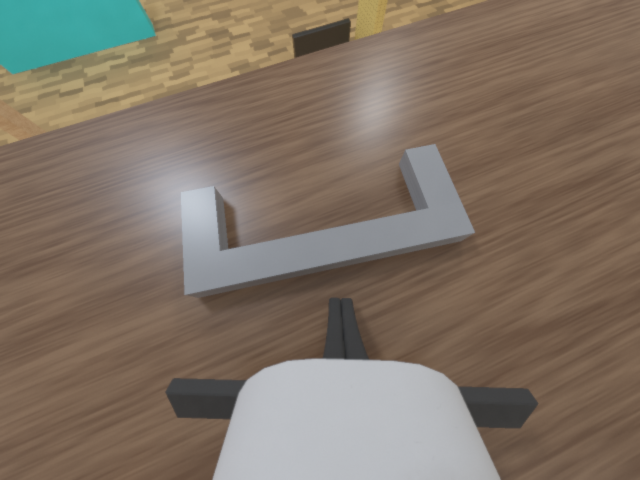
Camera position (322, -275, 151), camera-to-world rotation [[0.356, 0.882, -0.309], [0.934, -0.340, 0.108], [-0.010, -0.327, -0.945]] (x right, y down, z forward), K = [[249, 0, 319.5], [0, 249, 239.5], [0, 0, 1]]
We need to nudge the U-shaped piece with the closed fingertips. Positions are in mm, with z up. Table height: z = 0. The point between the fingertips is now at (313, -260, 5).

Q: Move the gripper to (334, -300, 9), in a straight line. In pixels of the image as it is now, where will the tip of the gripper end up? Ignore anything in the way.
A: (285, 368)

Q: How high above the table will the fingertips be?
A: 9 mm

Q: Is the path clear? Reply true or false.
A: true
